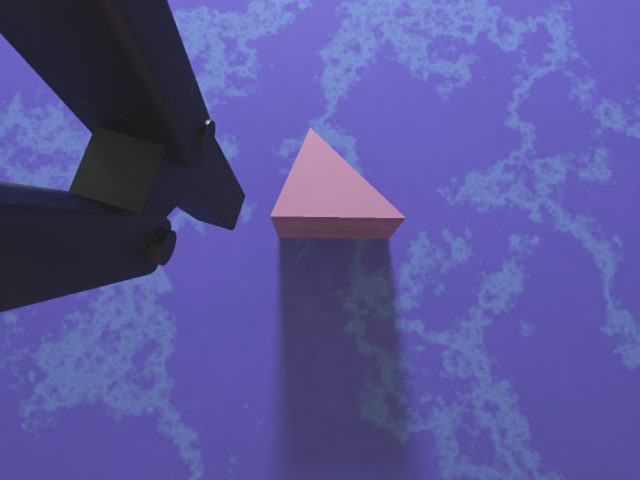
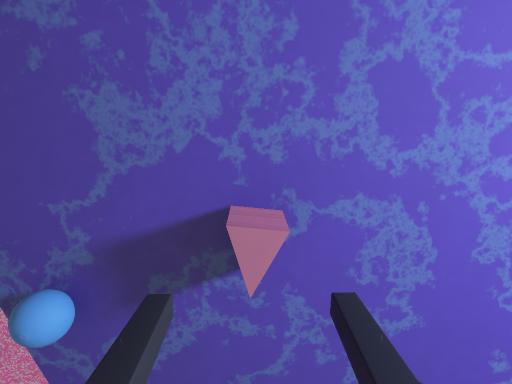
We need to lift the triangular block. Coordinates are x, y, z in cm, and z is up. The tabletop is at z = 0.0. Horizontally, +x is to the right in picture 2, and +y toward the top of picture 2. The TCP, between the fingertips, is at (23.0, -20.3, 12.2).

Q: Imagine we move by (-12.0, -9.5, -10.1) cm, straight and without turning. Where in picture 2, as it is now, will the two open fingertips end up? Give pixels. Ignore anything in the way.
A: (59, 334) and (132, 333)

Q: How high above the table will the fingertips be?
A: 2.1 cm

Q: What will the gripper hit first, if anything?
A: The ball

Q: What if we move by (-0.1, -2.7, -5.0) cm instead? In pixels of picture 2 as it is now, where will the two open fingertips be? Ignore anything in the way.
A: (198, 291) and (301, 290)

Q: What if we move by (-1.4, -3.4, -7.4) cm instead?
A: (185, 280) and (274, 279)
